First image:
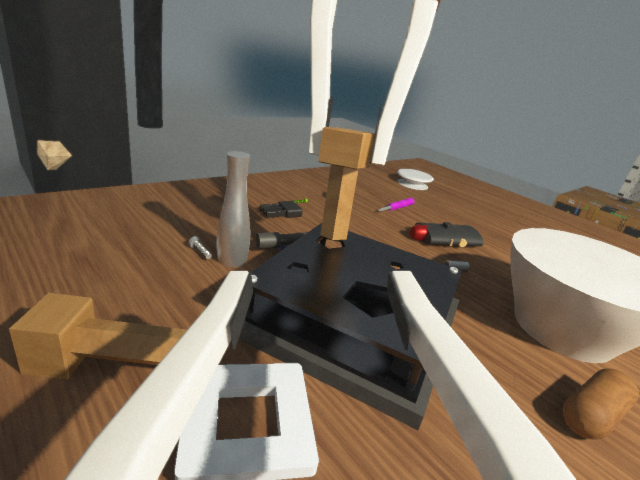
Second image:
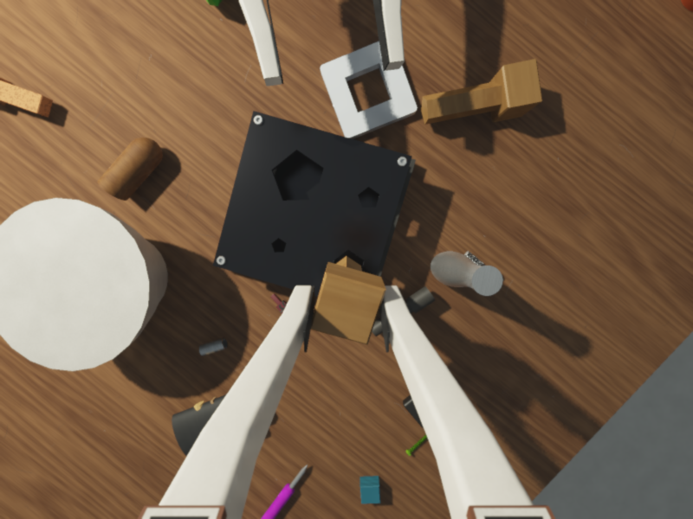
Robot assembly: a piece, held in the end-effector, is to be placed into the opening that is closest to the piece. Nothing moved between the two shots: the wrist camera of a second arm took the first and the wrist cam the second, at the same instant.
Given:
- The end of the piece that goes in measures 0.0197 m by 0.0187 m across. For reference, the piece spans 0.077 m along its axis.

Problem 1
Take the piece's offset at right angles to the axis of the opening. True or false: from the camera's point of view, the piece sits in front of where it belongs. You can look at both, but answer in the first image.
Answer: False
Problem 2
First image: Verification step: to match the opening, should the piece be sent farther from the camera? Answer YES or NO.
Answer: NO
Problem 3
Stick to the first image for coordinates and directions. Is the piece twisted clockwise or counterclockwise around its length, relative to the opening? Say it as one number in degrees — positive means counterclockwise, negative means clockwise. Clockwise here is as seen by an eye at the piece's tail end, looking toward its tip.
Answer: 0
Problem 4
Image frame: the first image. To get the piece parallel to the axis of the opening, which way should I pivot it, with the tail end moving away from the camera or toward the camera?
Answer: toward
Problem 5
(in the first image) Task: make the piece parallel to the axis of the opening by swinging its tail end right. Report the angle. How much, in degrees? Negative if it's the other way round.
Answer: 2
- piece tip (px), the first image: (333, 235)
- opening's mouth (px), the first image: (331, 241)
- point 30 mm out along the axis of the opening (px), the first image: (338, 204)
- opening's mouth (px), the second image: (348, 266)
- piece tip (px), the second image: (346, 270)
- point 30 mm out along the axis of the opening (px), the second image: (347, 270)
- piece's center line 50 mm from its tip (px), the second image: (347, 292)
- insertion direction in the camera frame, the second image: [0.04, -0.07, 1.00]
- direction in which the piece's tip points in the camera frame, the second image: [0.00, -0.21, 0.98]
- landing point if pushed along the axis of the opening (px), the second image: (347, 270)
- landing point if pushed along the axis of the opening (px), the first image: (333, 240)
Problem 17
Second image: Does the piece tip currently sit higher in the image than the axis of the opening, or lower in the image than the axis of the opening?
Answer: lower
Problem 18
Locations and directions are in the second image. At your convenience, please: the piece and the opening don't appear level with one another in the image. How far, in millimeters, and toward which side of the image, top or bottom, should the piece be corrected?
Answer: Toward the top, 2.6 mm
